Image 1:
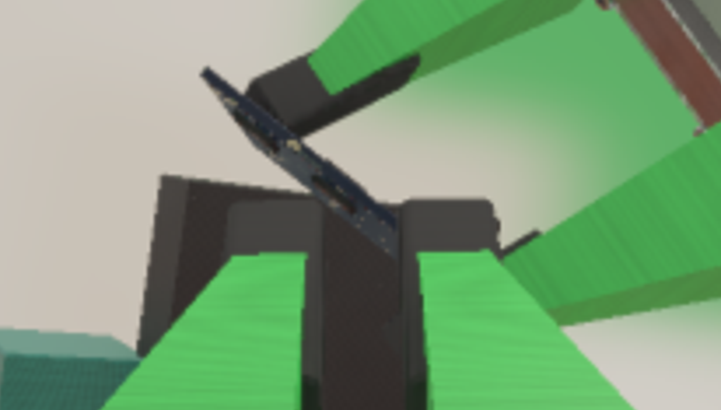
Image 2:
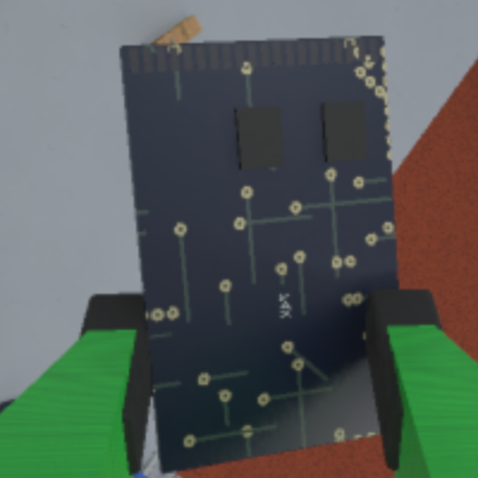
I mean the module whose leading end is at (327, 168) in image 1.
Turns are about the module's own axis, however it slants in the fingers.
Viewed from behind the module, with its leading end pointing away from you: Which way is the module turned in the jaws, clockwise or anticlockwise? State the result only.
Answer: clockwise

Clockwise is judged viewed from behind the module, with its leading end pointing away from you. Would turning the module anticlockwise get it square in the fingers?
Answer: yes
